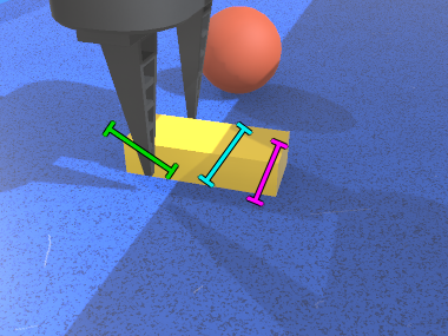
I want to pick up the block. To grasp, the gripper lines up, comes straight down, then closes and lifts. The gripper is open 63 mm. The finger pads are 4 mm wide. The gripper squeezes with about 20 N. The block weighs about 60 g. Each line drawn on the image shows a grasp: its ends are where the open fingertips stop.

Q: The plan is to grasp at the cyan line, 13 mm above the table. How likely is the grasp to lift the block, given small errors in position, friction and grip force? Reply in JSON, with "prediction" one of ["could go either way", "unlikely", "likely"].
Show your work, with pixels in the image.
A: Open fingertips: (206, 181) and (244, 128)
Way in: clear.
The fingers overlap it by 8 mm from their tips.
Width at the pads: 36 mm
Once gripped, the pads press on it head-on.
Weight: about 60 g
Center of mass: (208, 152), 12 mm horizontally from the middle of where it's gripped
The pads can hold that.
Answer: {"prediction": "likely"}
